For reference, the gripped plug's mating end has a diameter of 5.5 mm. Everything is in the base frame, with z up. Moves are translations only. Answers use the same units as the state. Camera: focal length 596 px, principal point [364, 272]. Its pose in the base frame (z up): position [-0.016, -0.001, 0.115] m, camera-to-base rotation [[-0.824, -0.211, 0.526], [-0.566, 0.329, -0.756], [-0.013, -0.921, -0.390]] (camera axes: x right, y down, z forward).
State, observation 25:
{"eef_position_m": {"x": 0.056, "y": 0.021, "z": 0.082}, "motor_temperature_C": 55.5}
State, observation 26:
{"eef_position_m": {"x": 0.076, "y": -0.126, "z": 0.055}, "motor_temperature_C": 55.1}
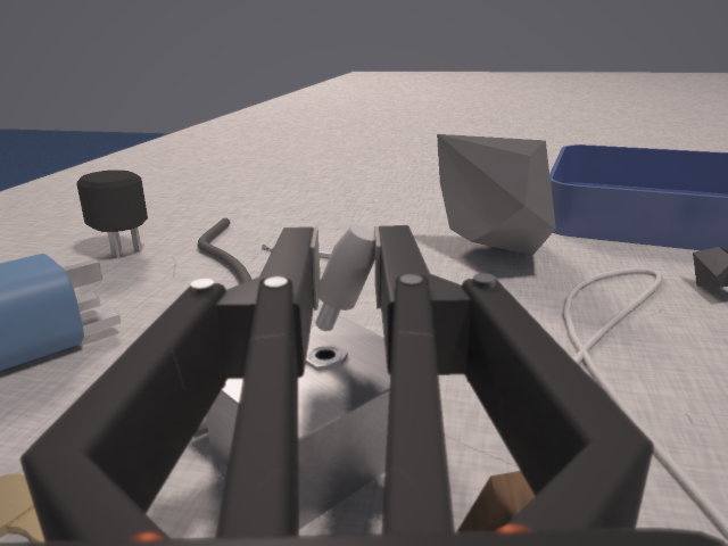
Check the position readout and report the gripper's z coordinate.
0.055

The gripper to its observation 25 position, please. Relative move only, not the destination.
{"x": -0.020, "y": 0.147, "z": 0.027}

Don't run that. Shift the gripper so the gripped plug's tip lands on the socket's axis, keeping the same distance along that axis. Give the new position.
{"x": 0.071, "y": -0.121, "z": 0.055}
